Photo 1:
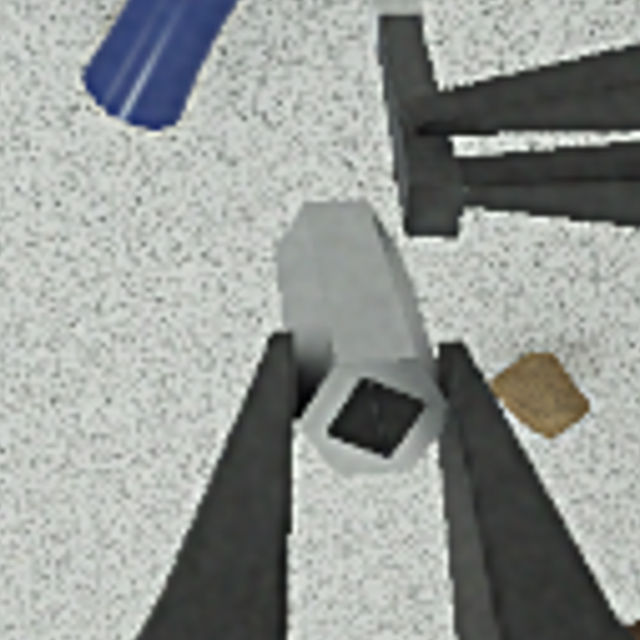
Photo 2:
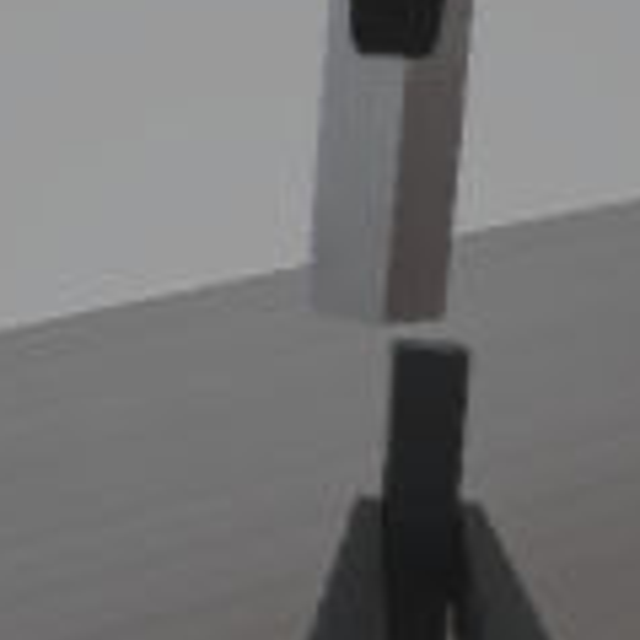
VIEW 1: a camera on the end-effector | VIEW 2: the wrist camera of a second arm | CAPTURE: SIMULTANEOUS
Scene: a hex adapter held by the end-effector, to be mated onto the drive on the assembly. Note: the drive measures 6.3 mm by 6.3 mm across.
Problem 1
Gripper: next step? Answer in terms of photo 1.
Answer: Swing the hex adapter's tail end 6 degrees left, pivoting on its leading end. Roll it 25 degrees counterclockwise, as seen from its tail end. Move the hex adapter 11.1 mm right and 2.5 mm closer to the camera. Then guide it straight on.
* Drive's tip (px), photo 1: (434, 211)
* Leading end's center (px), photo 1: (335, 249)
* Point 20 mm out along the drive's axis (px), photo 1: (451, 304)
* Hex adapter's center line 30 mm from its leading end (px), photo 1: (372, 401)
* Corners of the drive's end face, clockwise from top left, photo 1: (408, 183), (466, 187), (459, 239), (402, 235)
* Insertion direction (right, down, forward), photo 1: [0.07, -0.45, 0.89]
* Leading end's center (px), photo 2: (373, 310)
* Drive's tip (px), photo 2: (430, 345)
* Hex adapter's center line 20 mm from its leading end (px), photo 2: (392, 92)
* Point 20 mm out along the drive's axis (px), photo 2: (445, 107)
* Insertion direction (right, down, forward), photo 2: [-0.05, 0.98, 0.17]
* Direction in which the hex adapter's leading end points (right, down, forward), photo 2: [-0.07, 0.96, 0.26]
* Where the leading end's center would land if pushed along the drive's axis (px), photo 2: (372, 327)
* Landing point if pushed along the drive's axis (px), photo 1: (335, 242)
